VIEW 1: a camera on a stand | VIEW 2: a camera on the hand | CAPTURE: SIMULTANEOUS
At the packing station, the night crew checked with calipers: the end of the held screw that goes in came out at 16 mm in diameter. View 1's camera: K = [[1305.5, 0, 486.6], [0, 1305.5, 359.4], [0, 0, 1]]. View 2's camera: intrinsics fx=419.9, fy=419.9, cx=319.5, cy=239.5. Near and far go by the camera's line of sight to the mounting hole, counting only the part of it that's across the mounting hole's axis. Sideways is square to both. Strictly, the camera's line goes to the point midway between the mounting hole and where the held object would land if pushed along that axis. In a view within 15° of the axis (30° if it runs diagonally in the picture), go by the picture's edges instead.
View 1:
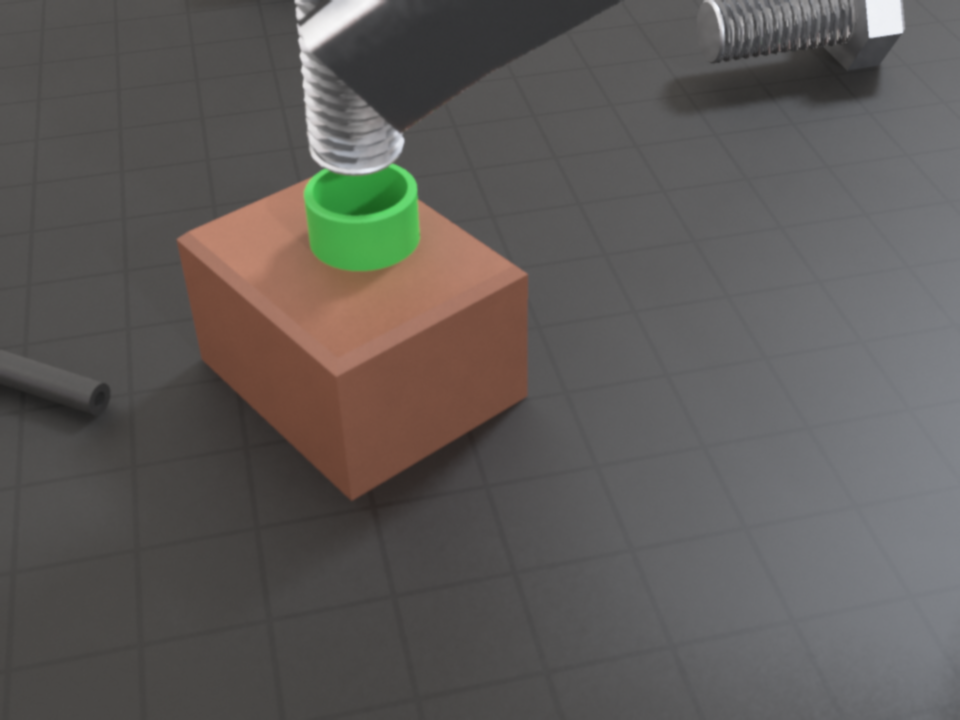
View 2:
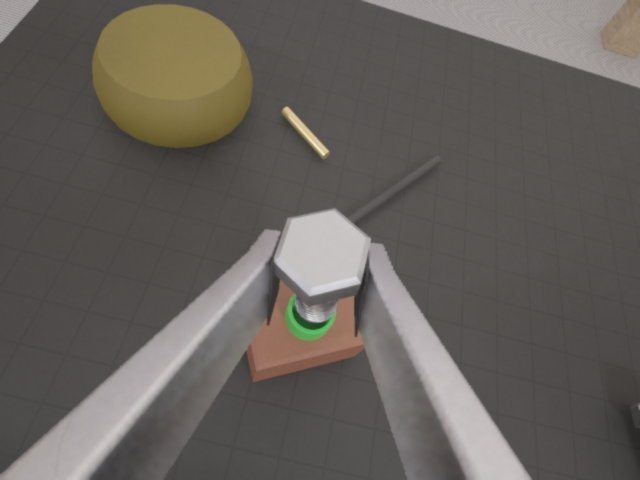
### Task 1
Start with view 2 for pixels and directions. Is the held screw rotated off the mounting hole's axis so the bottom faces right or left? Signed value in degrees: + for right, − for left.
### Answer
7

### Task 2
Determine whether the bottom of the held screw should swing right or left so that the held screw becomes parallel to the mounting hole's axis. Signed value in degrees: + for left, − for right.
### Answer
7
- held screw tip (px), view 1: [356, 147]
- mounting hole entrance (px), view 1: [360, 188]
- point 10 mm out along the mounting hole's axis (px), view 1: [355, 137]
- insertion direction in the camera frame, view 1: [0.02, 0.76, 0.65]
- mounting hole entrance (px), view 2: [312, 309]
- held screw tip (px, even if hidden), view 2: [315, 303]
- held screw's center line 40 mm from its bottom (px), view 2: [322, 257]
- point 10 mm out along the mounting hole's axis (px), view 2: [316, 301]
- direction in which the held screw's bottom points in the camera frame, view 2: [-0.05, 0.47, 0.88]
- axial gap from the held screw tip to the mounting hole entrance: 8 mm
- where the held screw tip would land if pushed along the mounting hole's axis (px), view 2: [312, 309]
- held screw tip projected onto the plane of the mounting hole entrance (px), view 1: [360, 188]

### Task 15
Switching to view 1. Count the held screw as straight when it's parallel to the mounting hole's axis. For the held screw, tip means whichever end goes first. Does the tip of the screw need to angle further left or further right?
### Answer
Further right

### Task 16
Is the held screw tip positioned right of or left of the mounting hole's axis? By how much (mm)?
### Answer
0 mm
